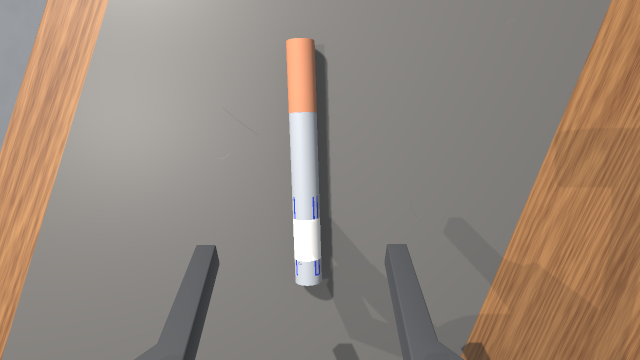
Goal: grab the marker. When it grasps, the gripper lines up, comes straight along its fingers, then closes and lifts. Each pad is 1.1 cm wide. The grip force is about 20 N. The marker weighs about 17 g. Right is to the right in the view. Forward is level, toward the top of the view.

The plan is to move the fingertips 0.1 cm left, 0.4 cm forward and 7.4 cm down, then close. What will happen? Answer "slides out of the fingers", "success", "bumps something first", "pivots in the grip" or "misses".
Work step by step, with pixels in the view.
Open fingertips: [248, 211] and [362, 210]
Their height above the table: 1.0 cm
Way in: clear.
The fingers overlap it by 1.0 cm from their tips.
Width at the pads: 1.5 cm
Once gripped, the pads press on it head-on.
Weight: about 17 g
Center of mass: [304, 164]
The pads can hold that.
Answer: success

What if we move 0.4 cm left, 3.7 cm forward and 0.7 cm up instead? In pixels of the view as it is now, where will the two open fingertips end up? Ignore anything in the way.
[198, 163] and [378, 162]

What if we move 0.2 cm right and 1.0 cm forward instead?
[222, 230] and [390, 229]

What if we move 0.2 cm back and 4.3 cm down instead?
[239, 232] and [370, 232]

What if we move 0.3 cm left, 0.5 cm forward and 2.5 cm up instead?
[190, 261] and [390, 260]
